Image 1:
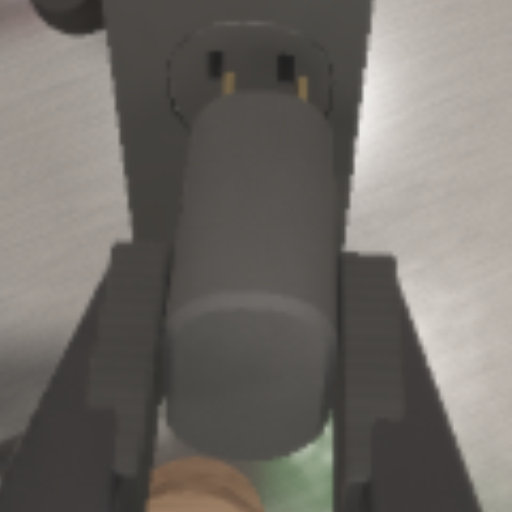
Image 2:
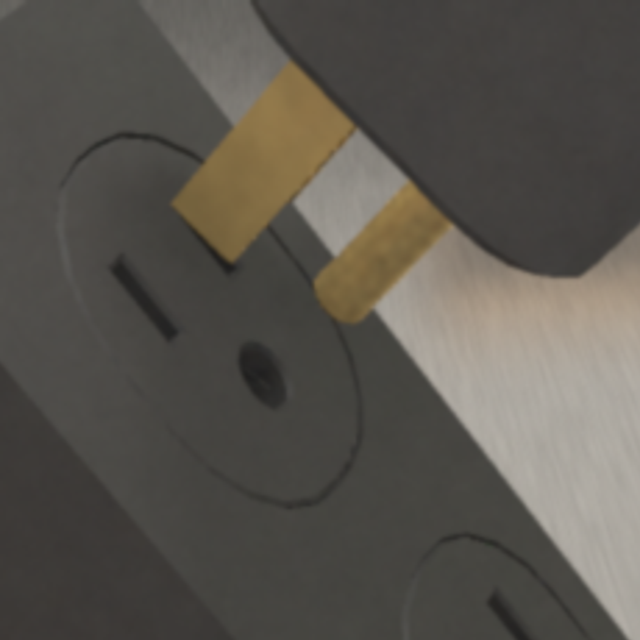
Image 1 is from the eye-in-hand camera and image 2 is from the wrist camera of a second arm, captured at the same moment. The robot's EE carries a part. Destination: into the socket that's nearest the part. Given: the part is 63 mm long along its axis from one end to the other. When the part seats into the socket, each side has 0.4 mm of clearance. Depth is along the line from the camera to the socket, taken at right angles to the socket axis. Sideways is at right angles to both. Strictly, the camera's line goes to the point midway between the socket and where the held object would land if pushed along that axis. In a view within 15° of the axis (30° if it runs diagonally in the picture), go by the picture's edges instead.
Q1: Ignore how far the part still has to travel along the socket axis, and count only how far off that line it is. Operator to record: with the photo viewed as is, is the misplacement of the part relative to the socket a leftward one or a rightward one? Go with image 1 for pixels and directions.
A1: Rightward
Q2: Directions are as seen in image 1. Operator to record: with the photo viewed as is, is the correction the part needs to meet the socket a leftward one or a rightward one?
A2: Leftward
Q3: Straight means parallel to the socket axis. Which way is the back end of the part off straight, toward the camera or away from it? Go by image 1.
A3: Toward the camera, by 9°.
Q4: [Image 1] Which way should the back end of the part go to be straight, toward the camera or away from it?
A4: Away from the camera, by 9°.
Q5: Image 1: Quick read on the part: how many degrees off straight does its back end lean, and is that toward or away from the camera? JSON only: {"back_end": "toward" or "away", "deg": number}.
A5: {"back_end": "toward", "deg": 9}
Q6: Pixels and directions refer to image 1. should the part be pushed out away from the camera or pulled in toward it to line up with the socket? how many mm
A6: pushed out away from the camera, 1.2 mm
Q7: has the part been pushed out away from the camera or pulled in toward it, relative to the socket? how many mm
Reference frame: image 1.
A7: pulled in toward the camera, 1.2 mm
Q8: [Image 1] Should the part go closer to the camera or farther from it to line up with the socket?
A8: Farther
